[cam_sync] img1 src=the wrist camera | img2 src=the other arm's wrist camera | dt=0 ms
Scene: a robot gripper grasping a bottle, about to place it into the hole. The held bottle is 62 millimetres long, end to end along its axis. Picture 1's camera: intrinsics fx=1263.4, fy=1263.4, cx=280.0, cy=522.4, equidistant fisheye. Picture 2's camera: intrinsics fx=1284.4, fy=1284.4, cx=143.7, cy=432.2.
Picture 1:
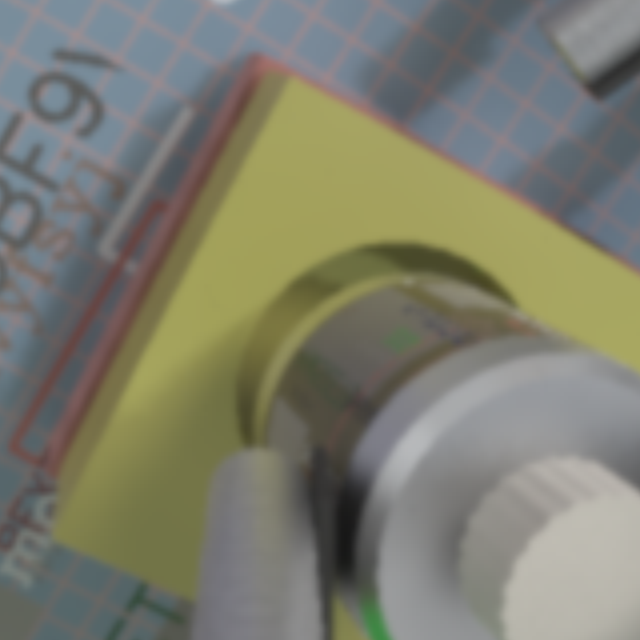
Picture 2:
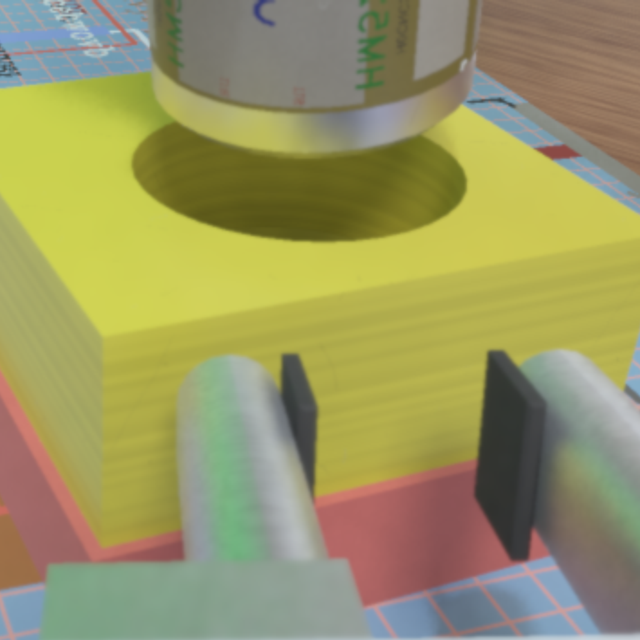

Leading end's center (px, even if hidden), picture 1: (398, 420)
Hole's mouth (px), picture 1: (392, 396)
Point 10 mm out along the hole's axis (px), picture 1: (405, 415)
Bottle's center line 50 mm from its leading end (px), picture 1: (548, 550)
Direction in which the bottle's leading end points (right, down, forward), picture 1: [-0.26, -0.36, 0.90]
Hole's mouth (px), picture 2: (297, 166)
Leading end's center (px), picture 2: (310, 85)
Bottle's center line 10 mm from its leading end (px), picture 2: (311, 18)
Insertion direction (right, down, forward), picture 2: [-0.02, 0.82, 0.57]
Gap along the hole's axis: 11.8 mm
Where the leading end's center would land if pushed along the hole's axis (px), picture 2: (302, 163)
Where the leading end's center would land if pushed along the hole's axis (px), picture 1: (382, 397)
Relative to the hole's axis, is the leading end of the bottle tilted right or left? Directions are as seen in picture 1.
Left
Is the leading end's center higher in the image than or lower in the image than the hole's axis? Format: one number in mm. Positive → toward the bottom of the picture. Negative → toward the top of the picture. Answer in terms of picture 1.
0.2
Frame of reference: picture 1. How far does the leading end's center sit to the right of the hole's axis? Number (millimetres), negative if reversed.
-1.5
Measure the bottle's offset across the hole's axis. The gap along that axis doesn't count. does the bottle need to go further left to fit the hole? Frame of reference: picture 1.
no
